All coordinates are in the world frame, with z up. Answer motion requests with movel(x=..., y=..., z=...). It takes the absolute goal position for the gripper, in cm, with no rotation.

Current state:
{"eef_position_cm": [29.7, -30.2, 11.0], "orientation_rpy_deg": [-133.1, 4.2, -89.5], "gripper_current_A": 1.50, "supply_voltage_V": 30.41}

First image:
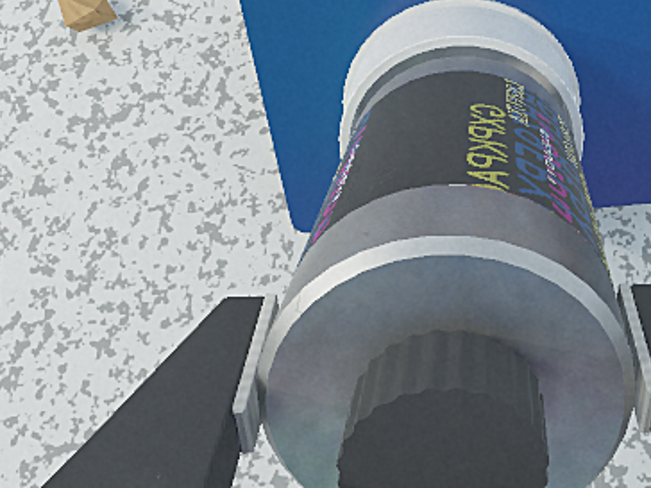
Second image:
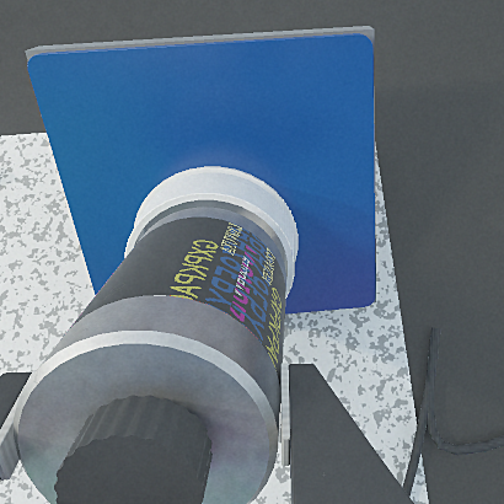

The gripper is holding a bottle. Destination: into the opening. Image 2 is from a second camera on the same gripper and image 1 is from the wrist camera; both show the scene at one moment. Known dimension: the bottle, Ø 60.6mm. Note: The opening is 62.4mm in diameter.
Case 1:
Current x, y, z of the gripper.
[29.7, -30.2, 11.0]
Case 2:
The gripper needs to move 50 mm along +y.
movel(x=29.7, y=-25.2, z=11.0)
